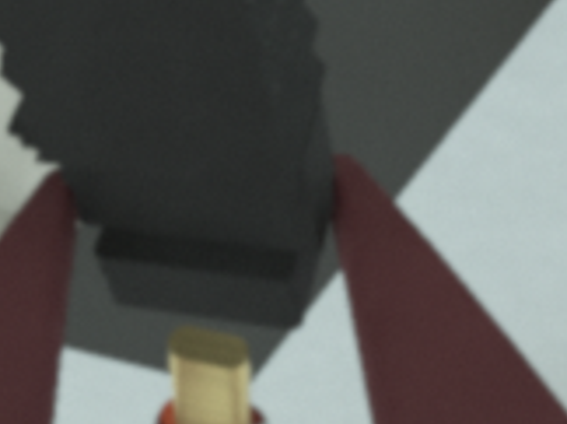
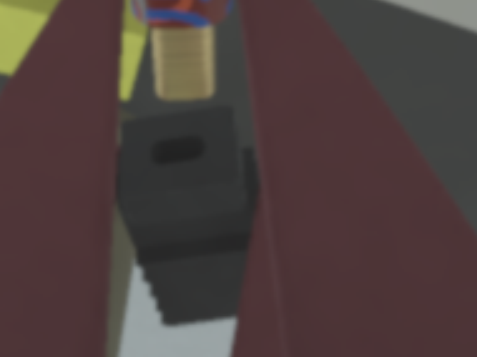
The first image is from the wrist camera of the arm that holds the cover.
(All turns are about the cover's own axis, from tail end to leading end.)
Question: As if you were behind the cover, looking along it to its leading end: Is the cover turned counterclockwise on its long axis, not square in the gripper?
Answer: No
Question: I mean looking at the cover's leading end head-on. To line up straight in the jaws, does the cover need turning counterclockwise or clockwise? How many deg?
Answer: 17.5° clockwise
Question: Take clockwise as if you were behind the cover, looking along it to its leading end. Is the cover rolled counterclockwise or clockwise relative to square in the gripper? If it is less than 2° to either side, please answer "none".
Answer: Clockwise
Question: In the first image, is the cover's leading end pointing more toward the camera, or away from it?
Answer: Away
